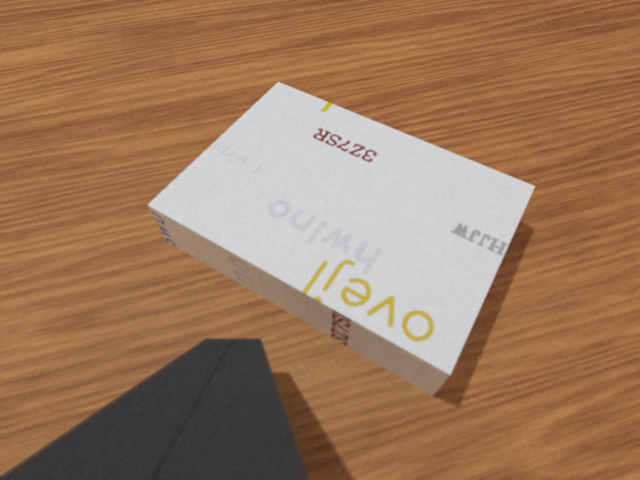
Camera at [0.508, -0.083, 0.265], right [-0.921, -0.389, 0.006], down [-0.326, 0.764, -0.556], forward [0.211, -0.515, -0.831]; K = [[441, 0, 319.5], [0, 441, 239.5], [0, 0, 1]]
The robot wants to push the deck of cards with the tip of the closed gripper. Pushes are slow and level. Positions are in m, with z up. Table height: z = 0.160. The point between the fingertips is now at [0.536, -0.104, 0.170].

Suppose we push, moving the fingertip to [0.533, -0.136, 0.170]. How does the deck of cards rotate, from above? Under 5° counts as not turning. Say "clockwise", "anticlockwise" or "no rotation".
no rotation

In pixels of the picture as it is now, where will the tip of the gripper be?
[307, 256]
